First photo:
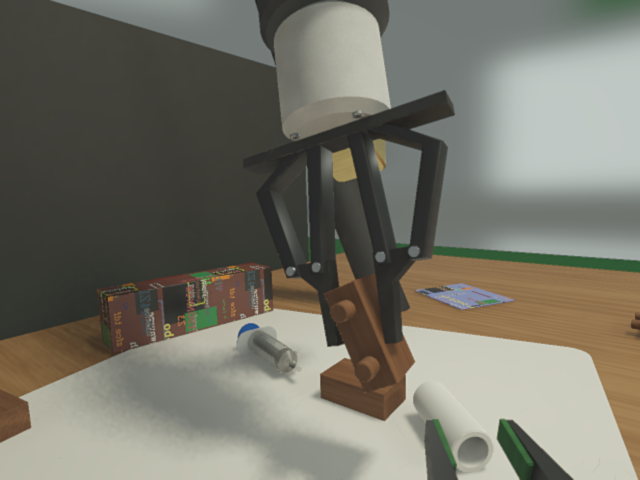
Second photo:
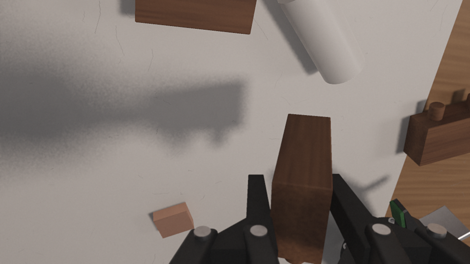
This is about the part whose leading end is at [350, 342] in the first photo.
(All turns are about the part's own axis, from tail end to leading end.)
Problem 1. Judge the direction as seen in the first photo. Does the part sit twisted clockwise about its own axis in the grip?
No

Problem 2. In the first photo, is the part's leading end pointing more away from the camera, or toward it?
Toward

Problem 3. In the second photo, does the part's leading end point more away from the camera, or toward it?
Away
